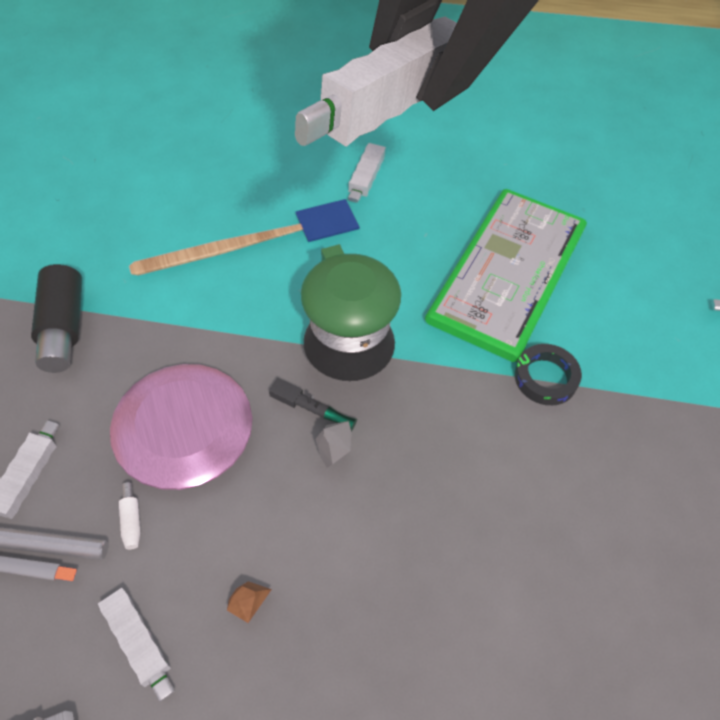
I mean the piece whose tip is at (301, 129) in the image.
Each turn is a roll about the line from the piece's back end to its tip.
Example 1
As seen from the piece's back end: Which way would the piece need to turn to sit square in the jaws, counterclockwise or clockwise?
Counterclockwise
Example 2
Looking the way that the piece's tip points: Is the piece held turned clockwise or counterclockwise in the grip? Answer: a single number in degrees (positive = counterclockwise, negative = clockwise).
-17
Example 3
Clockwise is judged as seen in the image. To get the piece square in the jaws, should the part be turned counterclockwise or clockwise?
Clockwise
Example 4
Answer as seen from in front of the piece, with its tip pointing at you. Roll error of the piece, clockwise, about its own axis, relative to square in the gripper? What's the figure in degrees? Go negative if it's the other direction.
-17
